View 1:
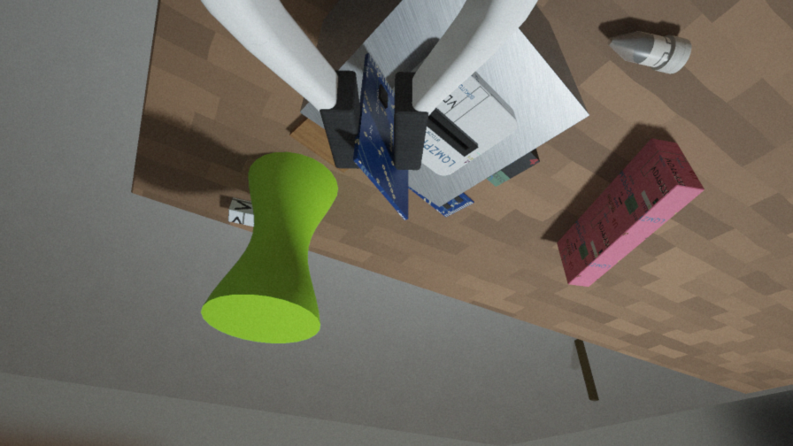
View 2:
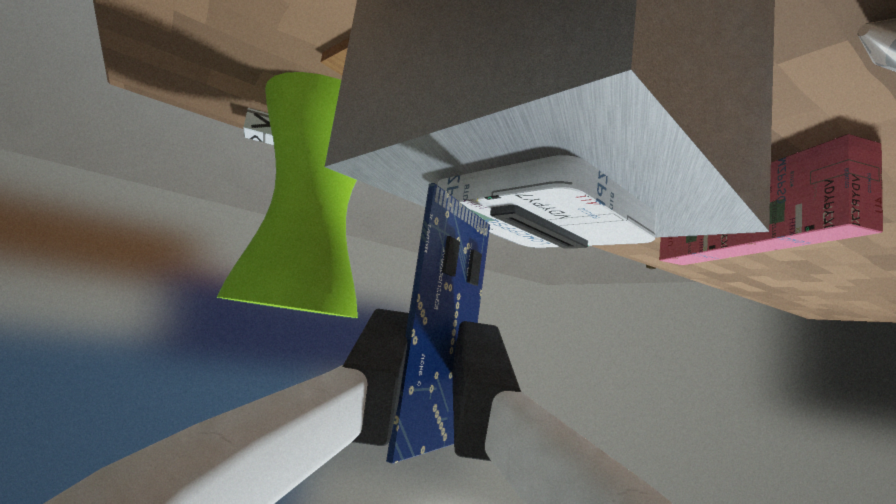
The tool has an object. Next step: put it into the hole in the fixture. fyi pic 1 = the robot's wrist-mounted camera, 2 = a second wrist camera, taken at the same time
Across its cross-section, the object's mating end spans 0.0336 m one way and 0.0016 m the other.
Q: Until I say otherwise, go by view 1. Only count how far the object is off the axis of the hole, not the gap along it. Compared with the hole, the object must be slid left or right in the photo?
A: Right

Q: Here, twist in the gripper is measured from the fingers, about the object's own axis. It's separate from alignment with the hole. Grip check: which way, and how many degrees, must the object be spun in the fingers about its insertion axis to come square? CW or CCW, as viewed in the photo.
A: CW 30°

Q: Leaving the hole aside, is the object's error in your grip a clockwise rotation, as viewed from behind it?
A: No

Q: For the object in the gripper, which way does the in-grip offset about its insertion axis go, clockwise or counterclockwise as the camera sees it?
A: counterclockwise

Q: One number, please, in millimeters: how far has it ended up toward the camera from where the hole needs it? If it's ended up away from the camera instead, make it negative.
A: +26 mm

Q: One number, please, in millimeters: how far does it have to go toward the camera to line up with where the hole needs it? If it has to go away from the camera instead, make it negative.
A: -26 mm

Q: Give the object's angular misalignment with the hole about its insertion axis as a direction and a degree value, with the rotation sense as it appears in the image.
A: clockwise 18 deg
